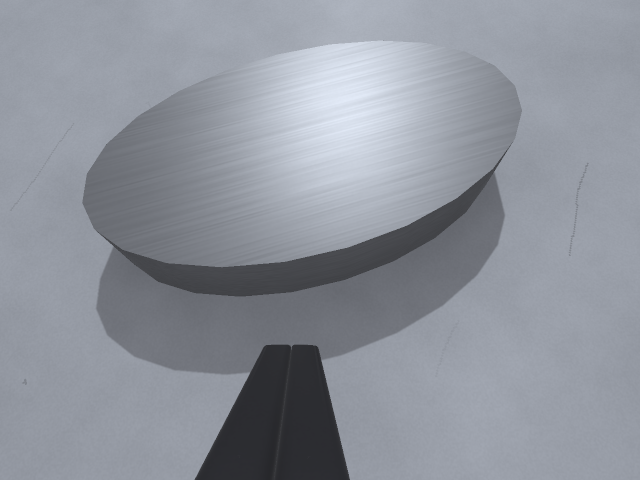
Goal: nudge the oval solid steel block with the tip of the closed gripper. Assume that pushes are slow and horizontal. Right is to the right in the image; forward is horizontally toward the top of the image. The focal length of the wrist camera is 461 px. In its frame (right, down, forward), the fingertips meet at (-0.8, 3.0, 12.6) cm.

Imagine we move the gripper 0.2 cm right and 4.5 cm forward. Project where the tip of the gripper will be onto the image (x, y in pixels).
(302, 204)

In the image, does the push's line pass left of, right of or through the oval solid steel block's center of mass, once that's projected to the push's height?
Through it

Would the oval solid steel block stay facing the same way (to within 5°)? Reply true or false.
true

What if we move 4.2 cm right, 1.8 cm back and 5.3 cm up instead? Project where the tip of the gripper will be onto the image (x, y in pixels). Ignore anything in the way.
(542, 408)

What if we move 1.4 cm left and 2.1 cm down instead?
(251, 361)

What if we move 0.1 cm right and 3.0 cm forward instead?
(296, 249)
